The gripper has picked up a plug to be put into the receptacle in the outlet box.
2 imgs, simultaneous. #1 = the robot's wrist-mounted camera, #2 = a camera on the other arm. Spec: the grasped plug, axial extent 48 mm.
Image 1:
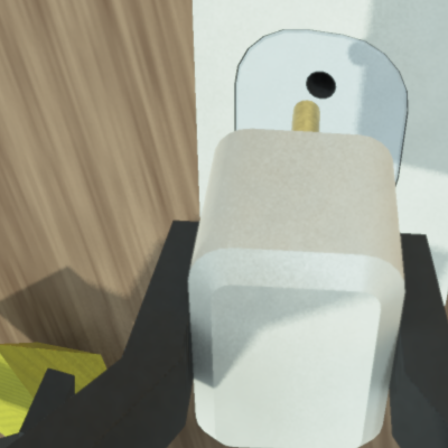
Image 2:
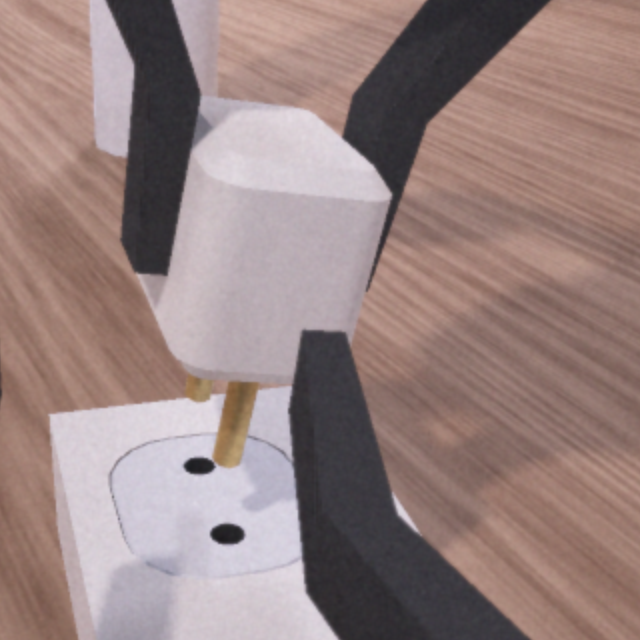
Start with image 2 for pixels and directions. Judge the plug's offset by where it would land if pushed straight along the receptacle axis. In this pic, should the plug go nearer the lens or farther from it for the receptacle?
Nearer

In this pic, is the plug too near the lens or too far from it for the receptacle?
Too far

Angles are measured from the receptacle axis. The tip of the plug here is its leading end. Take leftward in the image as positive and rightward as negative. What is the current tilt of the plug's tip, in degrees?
11°

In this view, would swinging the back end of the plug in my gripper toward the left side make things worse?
No

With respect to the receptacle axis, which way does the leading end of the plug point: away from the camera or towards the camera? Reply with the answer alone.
Towards

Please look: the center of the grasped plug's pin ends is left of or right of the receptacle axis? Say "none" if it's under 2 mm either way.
none

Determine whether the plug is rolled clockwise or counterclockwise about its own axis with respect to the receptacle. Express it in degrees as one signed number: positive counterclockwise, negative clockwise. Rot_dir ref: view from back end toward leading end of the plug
0

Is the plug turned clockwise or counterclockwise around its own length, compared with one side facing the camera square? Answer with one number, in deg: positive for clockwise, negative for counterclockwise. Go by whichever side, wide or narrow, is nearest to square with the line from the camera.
-20
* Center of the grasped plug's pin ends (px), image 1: (303,159)
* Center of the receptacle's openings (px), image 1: (317,132)
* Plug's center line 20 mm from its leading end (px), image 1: (299,234)
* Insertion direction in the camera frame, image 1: [0.20, -0.60, 0.77]
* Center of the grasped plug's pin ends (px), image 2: (210,428)
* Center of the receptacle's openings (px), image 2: (212,498)
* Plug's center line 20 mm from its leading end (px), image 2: (236,313)
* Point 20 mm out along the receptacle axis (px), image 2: (213,389)
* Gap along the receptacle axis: 12.0 mm
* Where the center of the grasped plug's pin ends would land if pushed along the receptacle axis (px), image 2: (210,492)
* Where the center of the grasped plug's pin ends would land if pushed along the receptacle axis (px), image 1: (318,124)
